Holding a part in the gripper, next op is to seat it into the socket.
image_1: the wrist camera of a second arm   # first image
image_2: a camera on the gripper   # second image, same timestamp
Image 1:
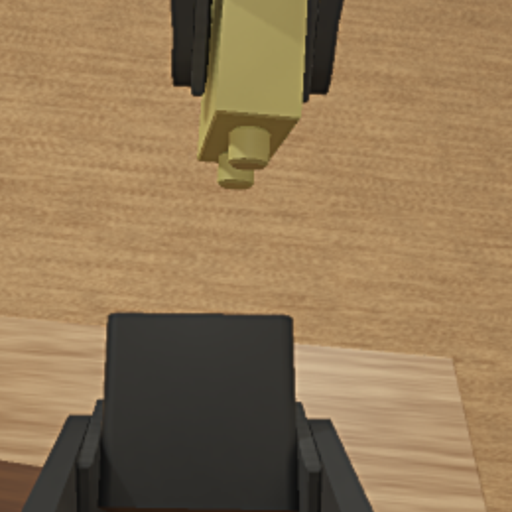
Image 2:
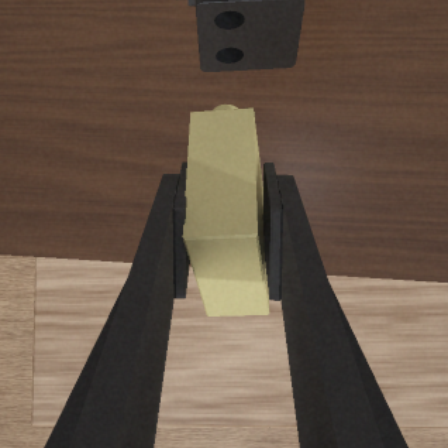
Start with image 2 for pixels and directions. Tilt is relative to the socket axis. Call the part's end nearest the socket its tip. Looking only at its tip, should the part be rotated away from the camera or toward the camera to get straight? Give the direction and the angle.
Toward the camera, 11°
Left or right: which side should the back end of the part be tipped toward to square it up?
Right
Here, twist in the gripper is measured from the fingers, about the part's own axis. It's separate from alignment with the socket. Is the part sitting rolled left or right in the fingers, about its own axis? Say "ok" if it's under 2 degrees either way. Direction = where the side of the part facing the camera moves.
left
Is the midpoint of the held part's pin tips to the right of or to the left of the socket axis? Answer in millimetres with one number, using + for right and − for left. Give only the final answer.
-2
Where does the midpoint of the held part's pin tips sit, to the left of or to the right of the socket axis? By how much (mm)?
left, 2 mm
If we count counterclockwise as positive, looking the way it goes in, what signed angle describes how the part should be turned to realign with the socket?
-6°
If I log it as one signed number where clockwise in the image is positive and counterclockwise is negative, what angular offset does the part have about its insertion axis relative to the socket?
-6°
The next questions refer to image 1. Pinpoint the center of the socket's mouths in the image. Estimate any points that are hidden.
(232, 338)
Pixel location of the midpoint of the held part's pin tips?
(241, 177)
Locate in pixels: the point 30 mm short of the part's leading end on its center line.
(251, 13)
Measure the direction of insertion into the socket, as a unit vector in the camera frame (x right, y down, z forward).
[-0.02, 0.93, -0.37]
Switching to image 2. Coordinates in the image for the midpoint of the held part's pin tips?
(230, 133)
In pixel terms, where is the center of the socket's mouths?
(229, 38)
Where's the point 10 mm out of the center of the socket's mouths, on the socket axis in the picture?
(232, 70)
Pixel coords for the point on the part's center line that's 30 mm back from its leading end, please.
(229, 253)
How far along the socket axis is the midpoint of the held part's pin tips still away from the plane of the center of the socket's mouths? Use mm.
28 mm
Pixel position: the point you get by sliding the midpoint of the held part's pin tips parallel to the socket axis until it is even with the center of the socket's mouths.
(223, 37)
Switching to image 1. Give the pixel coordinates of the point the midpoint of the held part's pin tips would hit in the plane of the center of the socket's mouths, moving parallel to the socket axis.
(242, 337)
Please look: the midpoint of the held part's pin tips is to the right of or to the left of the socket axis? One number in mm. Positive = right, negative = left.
+2
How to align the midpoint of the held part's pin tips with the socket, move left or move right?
left
